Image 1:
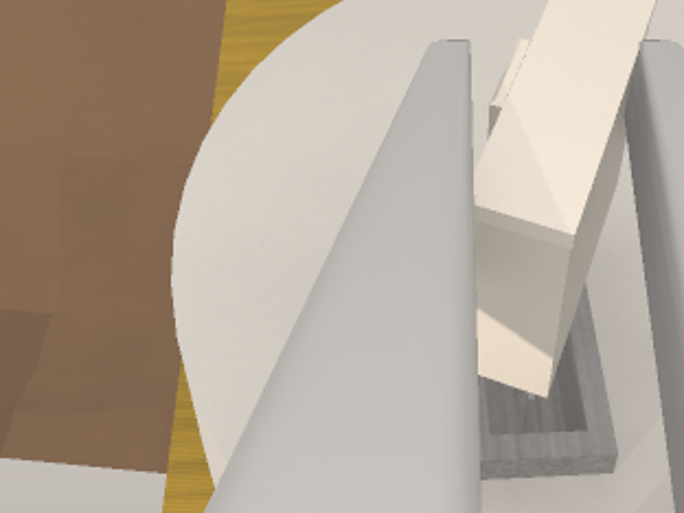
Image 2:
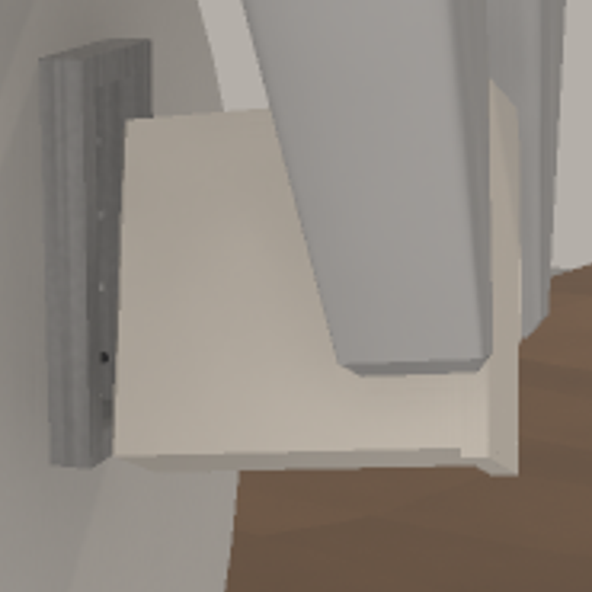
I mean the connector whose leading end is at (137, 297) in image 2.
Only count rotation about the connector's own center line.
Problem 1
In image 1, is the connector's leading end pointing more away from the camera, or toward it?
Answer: Away

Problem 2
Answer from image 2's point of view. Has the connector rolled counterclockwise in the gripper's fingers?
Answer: No

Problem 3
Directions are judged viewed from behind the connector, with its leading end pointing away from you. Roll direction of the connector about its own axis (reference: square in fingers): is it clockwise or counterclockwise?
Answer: Clockwise
